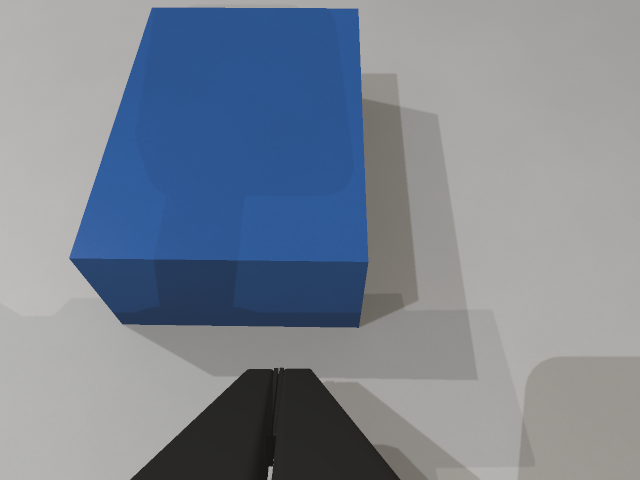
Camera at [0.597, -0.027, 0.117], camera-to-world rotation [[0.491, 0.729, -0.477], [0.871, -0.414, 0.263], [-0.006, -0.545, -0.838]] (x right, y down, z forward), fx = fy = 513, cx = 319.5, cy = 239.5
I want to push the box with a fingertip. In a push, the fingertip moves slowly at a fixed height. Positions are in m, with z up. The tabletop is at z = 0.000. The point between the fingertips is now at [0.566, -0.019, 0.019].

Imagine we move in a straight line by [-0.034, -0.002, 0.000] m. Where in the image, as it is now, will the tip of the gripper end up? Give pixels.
[204, 253]

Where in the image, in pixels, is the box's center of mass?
[248, 156]

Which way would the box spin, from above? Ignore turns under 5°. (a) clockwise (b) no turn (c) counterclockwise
a

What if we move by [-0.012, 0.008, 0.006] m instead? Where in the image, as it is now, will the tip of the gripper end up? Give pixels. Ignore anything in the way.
[285, 300]

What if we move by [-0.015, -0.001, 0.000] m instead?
[242, 324]
